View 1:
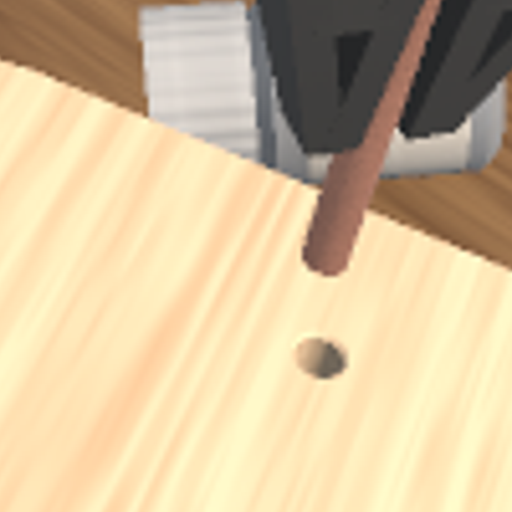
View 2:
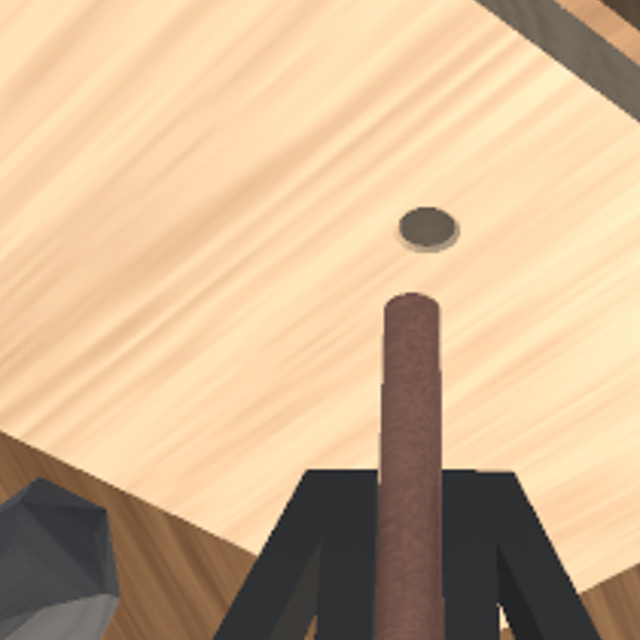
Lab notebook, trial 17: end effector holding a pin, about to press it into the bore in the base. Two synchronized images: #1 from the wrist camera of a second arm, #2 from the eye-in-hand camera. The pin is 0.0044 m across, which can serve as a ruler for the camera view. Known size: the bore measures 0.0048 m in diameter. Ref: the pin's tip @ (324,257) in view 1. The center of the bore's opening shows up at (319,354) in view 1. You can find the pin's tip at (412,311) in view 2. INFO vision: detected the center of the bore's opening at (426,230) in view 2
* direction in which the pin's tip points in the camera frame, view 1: [-0.24, 0.50, 0.83]
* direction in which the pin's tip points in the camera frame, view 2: [0.04, -0.67, 0.74]

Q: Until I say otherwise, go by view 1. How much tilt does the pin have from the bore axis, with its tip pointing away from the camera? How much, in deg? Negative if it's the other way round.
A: -1
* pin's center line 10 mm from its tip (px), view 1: (350,178)
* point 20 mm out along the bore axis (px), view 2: (426,425)

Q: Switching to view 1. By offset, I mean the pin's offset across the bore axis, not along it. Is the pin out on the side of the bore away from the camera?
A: Yes

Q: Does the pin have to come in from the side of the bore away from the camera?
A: Yes
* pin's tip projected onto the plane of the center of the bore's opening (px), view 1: (298,335)
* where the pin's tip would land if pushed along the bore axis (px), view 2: (413,208)
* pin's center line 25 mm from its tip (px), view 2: (408,603)
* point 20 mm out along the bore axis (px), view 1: (372,211)
